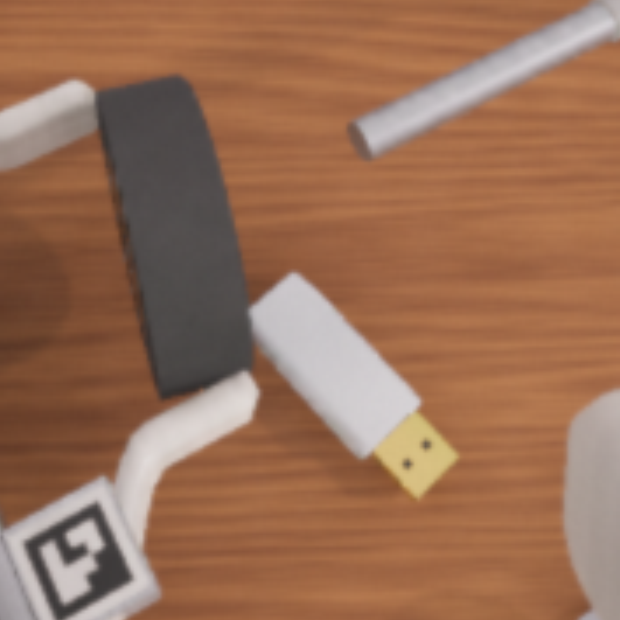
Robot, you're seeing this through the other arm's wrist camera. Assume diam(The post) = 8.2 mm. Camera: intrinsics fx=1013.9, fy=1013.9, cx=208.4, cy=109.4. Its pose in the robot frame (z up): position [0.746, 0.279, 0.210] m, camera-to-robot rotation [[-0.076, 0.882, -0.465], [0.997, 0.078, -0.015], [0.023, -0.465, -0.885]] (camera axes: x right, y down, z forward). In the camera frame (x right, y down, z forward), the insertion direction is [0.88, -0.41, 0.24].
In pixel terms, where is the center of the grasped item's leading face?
(213, 224)
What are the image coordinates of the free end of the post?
(359, 142)
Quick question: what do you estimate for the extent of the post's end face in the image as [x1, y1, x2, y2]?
[347, 122, 371, 162]
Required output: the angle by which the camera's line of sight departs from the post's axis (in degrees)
69
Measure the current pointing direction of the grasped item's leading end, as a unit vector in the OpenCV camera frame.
[0.97, -0.20, 0.14]
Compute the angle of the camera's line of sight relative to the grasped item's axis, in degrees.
83
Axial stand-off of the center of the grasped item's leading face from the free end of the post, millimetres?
31 mm
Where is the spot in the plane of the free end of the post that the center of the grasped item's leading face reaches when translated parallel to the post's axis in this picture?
(362, 149)
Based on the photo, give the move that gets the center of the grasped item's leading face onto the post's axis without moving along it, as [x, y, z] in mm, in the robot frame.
[-1.2, -0.8, 0.5]
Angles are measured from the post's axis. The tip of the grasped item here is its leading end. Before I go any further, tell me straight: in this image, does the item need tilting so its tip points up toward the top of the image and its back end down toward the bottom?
Yes
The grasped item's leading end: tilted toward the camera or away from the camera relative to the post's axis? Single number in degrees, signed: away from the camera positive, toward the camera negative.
-4
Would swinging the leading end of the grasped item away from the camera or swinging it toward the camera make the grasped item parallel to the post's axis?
away
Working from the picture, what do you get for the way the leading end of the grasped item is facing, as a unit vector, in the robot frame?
[-0.32, 0.95, -0.01]
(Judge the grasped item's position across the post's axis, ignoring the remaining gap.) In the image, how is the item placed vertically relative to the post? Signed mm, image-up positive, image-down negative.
-2 mm
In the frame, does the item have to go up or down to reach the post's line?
It has to go up in the frame.
